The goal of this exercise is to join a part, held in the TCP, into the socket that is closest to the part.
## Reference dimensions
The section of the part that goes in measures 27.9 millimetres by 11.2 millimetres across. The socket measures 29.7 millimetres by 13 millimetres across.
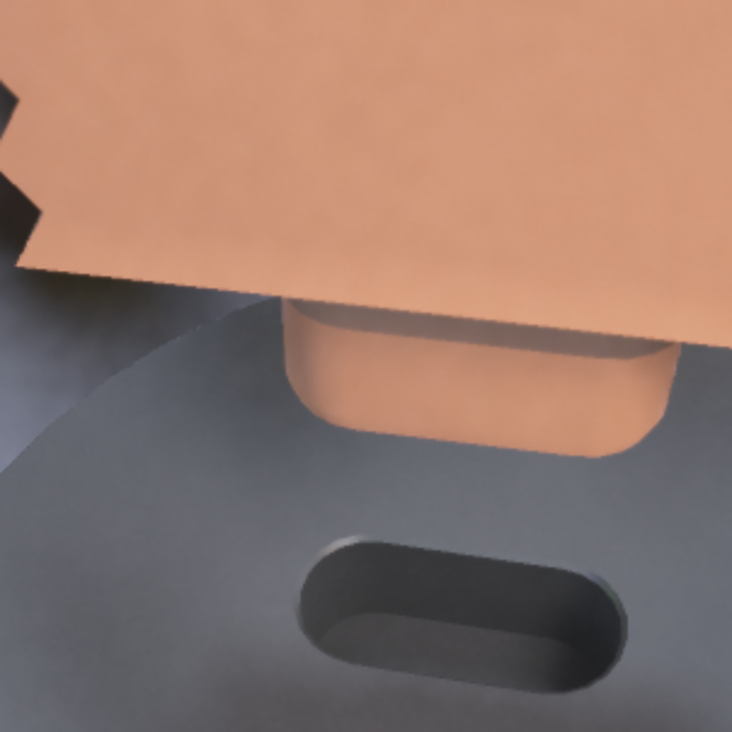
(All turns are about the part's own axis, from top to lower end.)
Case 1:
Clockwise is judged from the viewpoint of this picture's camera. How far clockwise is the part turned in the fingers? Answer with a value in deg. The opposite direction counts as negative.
3.9

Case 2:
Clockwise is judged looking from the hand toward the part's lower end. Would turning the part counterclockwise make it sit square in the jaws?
yes

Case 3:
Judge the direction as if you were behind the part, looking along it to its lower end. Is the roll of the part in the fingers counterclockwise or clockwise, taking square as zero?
clockwise
